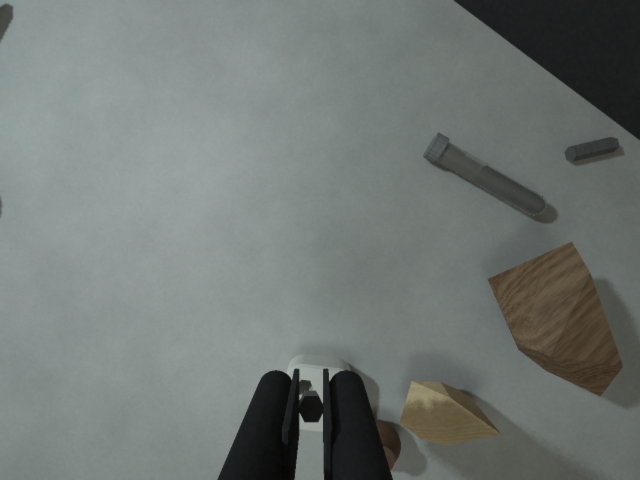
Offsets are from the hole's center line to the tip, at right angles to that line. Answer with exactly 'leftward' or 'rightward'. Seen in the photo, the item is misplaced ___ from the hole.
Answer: rightward
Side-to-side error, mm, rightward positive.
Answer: 3.3 mm
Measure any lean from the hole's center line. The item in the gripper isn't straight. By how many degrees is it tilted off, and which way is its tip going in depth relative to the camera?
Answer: 20°, tip away from the camera
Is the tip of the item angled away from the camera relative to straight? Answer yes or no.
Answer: yes
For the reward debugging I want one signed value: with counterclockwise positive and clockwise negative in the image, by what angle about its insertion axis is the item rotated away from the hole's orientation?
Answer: 7°
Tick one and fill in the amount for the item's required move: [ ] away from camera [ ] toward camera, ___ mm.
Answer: Away from camera, 14.4 mm
